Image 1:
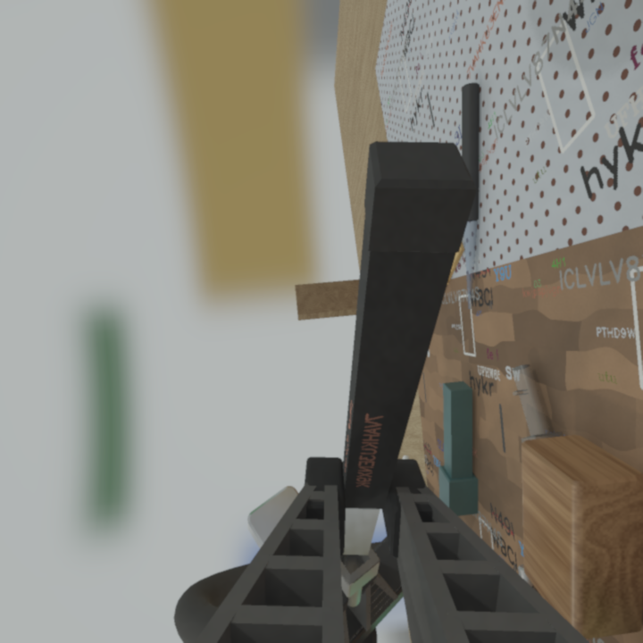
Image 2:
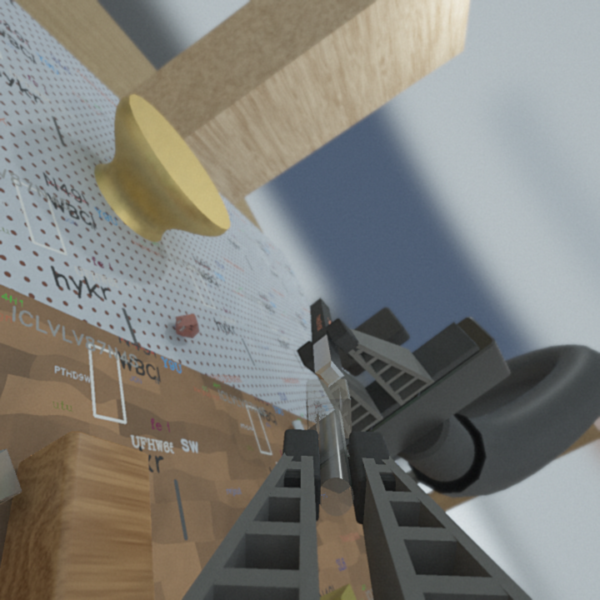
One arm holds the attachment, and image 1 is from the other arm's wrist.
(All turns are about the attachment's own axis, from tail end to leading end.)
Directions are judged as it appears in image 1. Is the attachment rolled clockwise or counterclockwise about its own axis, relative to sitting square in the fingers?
Clockwise

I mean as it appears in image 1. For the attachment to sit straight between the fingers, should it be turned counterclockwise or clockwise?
Counterclockwise
